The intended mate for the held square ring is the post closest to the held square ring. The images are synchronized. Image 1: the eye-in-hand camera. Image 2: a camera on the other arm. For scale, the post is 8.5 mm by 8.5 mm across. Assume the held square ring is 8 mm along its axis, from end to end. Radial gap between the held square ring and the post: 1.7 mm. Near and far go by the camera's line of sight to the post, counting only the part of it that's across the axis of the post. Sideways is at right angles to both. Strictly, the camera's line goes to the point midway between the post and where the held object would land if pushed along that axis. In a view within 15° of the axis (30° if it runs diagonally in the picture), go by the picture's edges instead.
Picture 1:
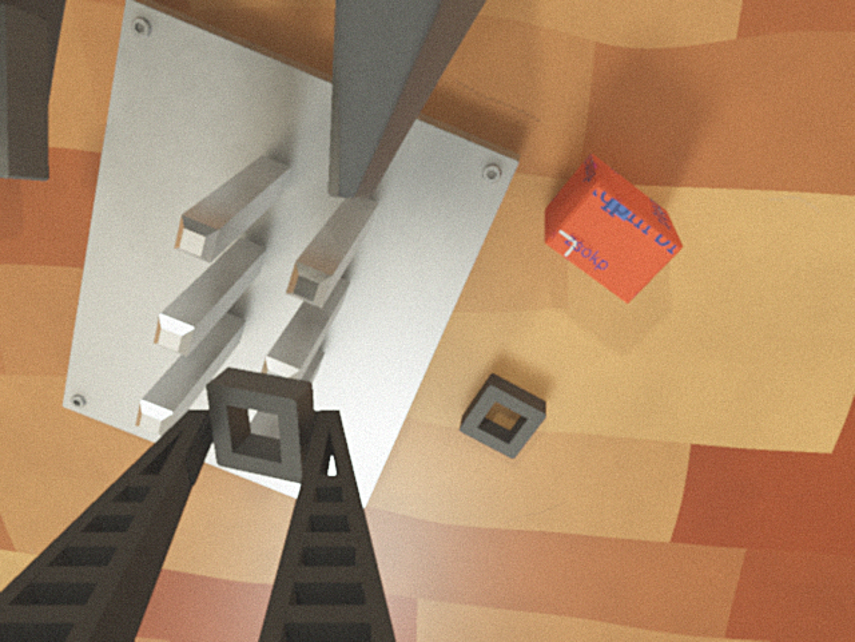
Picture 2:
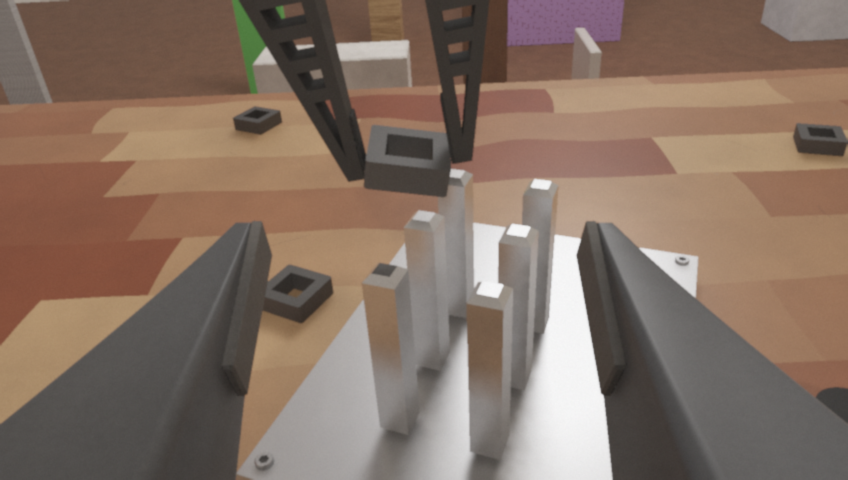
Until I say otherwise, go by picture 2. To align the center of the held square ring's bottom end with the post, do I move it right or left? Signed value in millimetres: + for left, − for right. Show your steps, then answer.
Leading end at (406, 173), post at (423, 216)
Gap along the axis ≈ 12.9 mm
Pushed straight on, it lands at (409, 216)
Its miss has a component of 14.3 px left
Scale that way ≈ 3.74 px/mm
Offset = 14.3 / 3.74 = 3.8 mm
=> -3.8
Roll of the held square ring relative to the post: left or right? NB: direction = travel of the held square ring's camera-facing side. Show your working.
Across its leading end, its midline runs from (366, 168) to (445, 177)
Matched to the post, that would run from (370, 162) to (443, 184)
So it's rolled about 21° right
=> Right
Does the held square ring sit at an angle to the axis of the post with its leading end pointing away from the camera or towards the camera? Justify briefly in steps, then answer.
Leading end at (406, 173)
10 mm back along its center line: (410, 138)
If it were straight, that would be at (403, 137)
The difference has a component of 0.8 px towards the camera
At about 1.63 px/mm, that's 0.8 / 1.63 = 0.5 mm
Its back end leans asin(0.5 / 10) = 3° that way, so its leading end points away from the camera
=> Away
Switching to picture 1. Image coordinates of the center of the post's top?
(275, 381)
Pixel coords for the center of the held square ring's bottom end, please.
(273, 415)
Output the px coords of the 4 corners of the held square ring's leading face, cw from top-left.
(226, 365), (313, 381), (319, 463), (235, 446)
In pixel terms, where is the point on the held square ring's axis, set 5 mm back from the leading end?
(261, 427)
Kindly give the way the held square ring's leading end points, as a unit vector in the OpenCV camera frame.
[0.31, -0.39, 0.87]
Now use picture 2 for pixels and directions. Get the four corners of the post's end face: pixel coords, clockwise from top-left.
(418, 210), (435, 212), (429, 221), (412, 219)
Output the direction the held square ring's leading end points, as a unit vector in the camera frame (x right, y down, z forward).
[-0.12, 0.81, 0.57]
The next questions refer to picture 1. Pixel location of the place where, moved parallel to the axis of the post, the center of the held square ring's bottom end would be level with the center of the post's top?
(291, 383)
